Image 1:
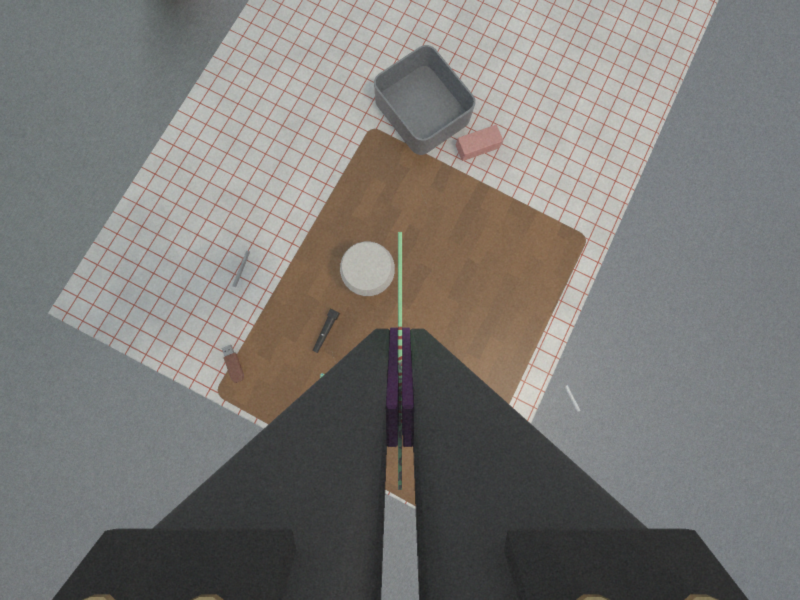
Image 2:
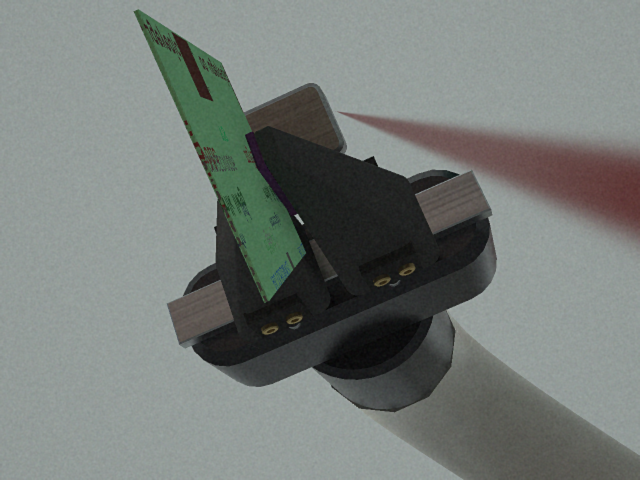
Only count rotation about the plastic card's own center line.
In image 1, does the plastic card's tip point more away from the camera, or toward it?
Away
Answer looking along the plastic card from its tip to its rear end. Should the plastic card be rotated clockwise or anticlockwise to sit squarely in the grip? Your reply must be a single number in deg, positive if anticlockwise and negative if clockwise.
0.0
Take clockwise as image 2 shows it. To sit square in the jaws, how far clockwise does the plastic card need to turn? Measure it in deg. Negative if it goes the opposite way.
0.0
